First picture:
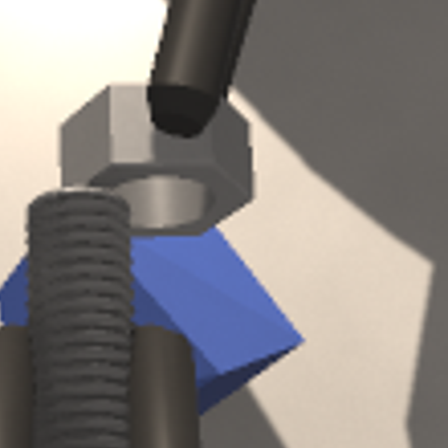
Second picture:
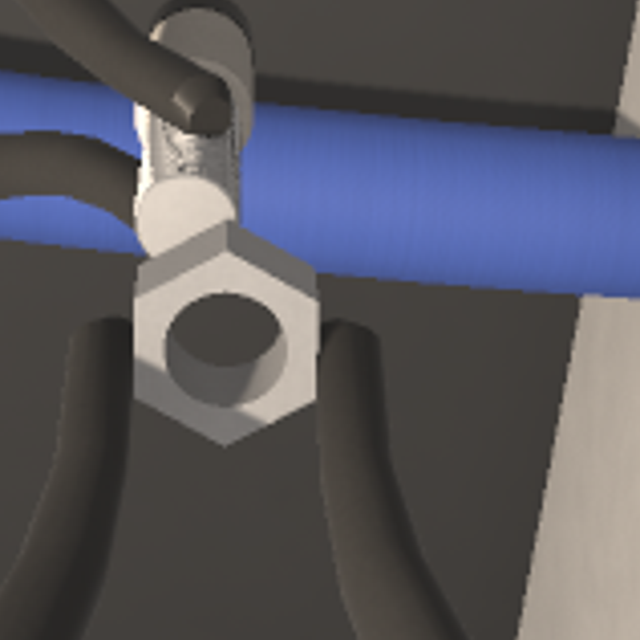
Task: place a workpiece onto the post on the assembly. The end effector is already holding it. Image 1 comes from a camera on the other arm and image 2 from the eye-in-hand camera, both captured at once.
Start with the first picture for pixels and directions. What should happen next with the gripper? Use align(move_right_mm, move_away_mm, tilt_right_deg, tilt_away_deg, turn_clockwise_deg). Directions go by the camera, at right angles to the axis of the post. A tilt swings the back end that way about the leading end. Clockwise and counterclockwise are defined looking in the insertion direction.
align(-7.6, -4.1, 0, 0, 0)
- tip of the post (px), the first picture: (77, 207)
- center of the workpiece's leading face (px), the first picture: (158, 202)
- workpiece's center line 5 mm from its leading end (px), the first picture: (156, 156)
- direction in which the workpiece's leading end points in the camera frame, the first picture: [0.03, 0.89, -0.46]
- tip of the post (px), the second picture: (186, 223)
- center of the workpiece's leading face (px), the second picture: (226, 312)
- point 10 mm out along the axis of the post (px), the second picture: (183, 264)
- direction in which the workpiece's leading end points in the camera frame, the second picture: [0.01, -0.30, 0.95]
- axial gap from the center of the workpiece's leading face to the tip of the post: 2.2 mm
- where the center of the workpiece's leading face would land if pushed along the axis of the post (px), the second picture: (226, 303)
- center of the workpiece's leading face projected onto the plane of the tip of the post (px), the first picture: (159, 223)
